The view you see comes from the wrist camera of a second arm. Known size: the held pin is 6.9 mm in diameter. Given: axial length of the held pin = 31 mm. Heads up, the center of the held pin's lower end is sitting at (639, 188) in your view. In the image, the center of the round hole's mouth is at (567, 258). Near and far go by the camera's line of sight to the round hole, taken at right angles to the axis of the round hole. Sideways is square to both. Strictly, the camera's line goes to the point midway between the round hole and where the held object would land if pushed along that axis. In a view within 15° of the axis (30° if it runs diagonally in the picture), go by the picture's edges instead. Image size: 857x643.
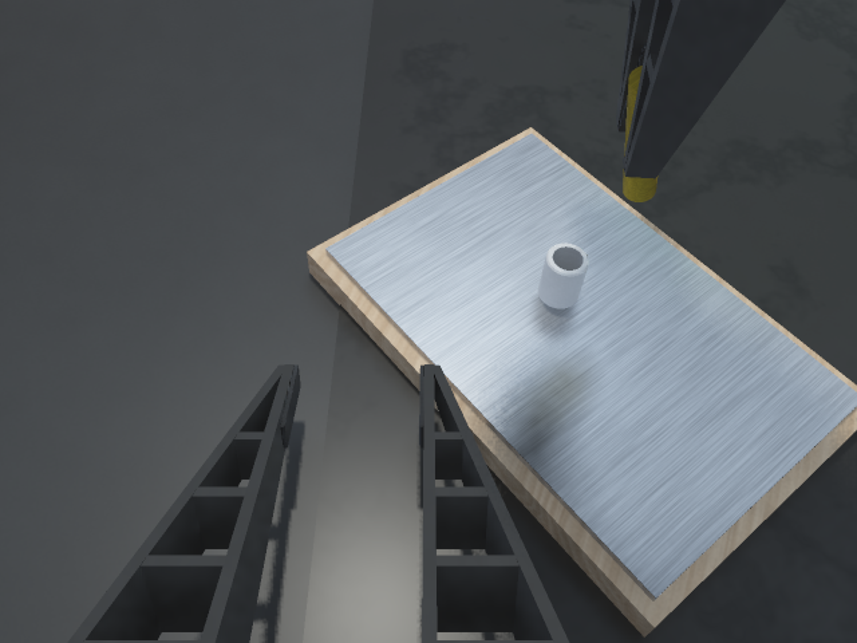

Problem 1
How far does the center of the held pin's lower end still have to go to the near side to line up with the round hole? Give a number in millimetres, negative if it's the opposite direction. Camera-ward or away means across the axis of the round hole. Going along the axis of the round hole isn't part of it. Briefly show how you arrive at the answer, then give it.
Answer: Tip at (639, 188), round hole at (567, 258)
Gap along the axis ≈ 22.5 mm
Pushed straight in, it lands at (614, 257)
Its miss has a component of 14.1 px to the far side
Scale that way ≈ 3.23 px/mm
Offset = 14.1 / 3.23 = 4.4 mm
So: 4.4
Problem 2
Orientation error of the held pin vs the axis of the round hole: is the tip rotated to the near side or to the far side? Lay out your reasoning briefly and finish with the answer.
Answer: Tip at (639, 188)
10 mm back along its center line: (641, 157)
If it were straight, that would be at (652, 153)
The difference has a component of 6.0 px to the near side
At about 3.37 px/mm, that's 6.0 / 3.37 = 1.8 mm
Its rear end leans asin(1.8 / 10) = 10° that way, so its tip points to the far side
So: far side
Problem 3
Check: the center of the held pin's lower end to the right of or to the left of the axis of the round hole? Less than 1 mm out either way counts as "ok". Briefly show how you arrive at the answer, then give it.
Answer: Tip at (639, 188), round hole at (567, 258)
Gap along the axis ≈ 22.5 mm
Pushed straight in, it lands at (614, 257)
Its miss has a component of 43.9 px right
Scale that way ≈ 4.36 px/mm
Offset = 43.9 / 4.36 = 10.1 mm
So: right
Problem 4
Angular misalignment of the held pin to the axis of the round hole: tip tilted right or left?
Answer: right
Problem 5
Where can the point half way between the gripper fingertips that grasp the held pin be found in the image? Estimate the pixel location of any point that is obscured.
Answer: (635, 147)
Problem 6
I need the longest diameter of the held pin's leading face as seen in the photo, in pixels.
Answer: 34 px
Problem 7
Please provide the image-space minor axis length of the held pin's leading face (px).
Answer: 26 px
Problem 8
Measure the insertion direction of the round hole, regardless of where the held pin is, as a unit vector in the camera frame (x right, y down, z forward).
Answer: [-0.04, 0.58, 0.82]
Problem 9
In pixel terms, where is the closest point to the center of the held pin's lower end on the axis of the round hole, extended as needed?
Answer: (587, 189)
